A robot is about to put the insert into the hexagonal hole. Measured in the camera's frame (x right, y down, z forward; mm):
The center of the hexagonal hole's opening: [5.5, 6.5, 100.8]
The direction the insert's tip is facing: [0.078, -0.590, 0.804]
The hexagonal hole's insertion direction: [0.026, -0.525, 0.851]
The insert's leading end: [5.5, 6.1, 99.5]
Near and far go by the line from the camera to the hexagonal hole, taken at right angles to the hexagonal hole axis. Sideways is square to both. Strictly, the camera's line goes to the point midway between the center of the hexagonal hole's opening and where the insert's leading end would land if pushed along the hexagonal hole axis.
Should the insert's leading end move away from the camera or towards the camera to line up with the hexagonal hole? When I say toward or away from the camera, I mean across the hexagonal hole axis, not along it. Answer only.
Away
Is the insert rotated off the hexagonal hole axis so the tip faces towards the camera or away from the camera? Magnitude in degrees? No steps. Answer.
4° towards
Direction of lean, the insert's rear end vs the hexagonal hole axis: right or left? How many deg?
3° left
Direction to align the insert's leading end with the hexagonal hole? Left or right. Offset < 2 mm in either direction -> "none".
none
